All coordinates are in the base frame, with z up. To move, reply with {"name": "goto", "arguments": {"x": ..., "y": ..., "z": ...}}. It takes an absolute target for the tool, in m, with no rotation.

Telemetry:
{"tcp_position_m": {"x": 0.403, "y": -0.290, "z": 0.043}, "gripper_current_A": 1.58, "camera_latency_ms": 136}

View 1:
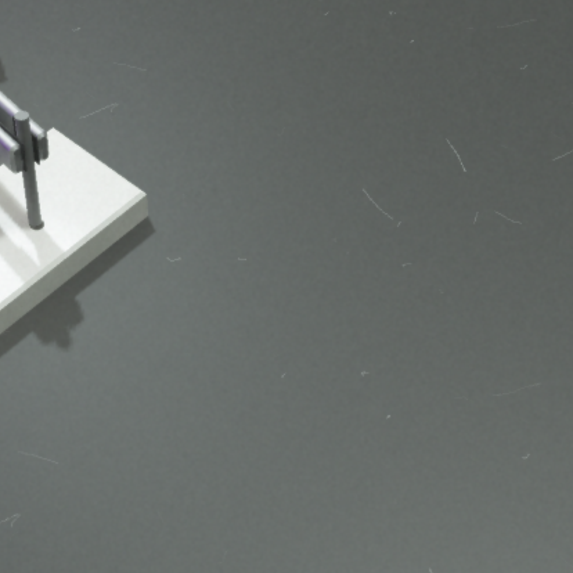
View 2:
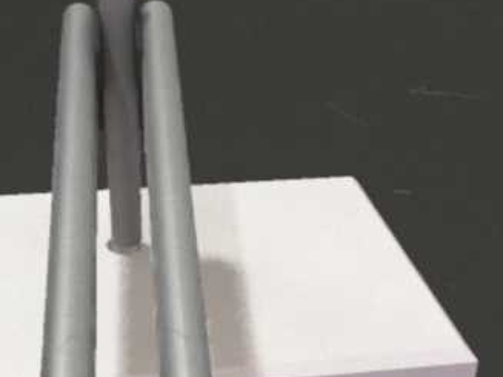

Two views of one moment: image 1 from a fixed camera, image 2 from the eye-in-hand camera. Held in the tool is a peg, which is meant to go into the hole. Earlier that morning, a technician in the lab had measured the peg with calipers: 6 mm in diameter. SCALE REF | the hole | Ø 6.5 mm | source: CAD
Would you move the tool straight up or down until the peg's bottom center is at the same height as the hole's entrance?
{"name": "goto", "arguments": {"x": 0.403, "y": -0.290, "z": 0.041}}
